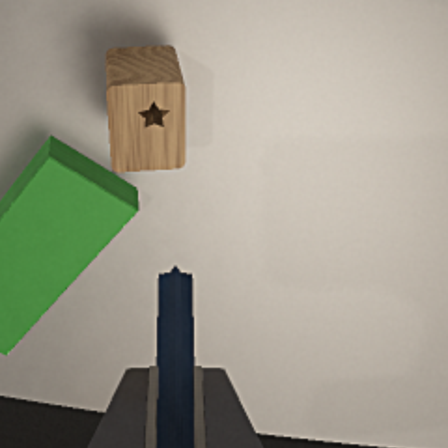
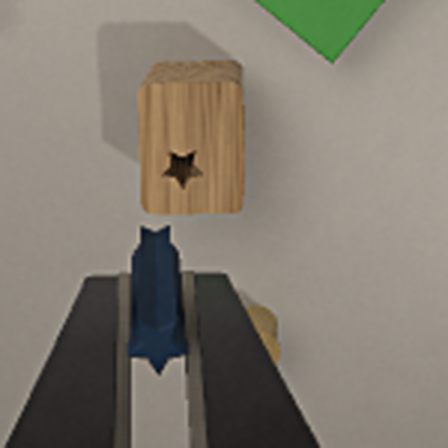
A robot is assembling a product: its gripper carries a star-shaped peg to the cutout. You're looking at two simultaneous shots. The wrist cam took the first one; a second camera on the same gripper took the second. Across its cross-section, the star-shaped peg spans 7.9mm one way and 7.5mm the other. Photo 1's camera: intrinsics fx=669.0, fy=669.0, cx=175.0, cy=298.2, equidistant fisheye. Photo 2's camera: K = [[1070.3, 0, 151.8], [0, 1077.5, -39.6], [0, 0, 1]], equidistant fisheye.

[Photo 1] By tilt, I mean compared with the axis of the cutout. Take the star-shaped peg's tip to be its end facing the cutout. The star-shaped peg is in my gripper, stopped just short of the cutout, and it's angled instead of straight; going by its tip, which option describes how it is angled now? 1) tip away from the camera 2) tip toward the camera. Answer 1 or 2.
2

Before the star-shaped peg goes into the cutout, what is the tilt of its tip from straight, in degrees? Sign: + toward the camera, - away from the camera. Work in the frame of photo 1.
+3°

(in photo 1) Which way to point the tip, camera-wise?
Away from the camera.

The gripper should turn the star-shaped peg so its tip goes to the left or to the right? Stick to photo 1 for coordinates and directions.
So the tip goes to the left.

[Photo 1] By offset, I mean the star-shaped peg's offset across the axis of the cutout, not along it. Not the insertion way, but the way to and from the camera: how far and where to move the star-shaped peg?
5.4 mm closer to the camera

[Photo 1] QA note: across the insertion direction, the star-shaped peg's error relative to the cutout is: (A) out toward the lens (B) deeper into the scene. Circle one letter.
B
